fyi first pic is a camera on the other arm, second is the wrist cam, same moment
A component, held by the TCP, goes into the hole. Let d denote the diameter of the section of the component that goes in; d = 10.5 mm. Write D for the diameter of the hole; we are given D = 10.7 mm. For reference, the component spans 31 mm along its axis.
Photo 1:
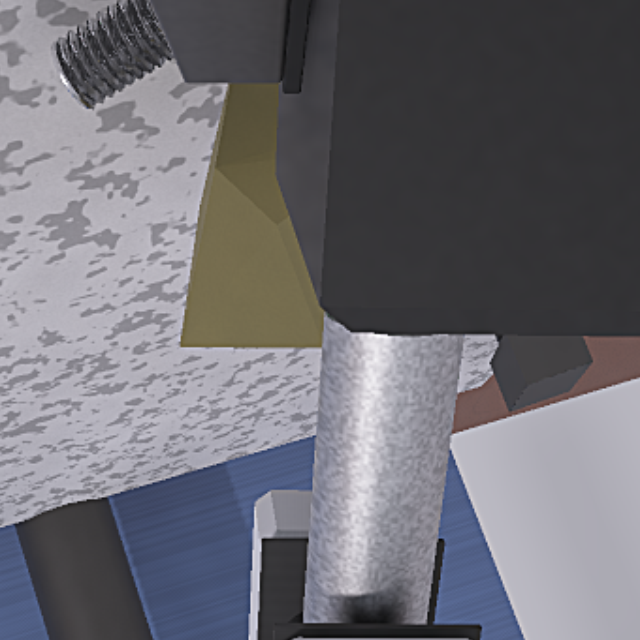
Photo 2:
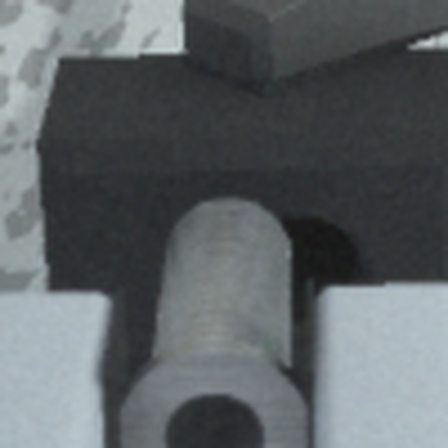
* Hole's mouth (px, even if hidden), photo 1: [480, 276]
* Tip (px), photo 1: [395, 313]
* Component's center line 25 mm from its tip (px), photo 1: [366, 600]
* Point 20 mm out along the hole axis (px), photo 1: [446, 536]
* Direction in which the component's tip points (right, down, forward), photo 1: [0.03, -0.87, -0.49]
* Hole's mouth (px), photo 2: [301, 276]
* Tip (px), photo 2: [228, 254]
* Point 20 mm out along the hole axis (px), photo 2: [302, 384]
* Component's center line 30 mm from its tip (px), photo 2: [215, 427]
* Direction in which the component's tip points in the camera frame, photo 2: [-0.08, -0.37, 0.92]
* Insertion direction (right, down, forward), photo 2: [-0.09, -0.37, 0.92]
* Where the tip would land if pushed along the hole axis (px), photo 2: [230, 232]
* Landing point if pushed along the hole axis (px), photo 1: [401, 252]
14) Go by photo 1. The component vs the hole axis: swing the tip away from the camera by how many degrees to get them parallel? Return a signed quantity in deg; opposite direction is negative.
0
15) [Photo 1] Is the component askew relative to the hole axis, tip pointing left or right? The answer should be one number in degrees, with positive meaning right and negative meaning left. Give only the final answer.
0
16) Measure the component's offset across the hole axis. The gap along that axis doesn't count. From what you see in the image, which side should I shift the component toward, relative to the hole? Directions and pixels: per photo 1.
The right
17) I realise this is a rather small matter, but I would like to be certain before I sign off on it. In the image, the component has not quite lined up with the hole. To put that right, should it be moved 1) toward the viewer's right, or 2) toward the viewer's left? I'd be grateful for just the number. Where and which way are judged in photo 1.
1
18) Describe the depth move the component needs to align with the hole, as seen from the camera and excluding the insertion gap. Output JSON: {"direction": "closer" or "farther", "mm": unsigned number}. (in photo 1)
{"direction": "closer", "mm": 5.0}
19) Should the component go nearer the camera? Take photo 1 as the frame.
Yes
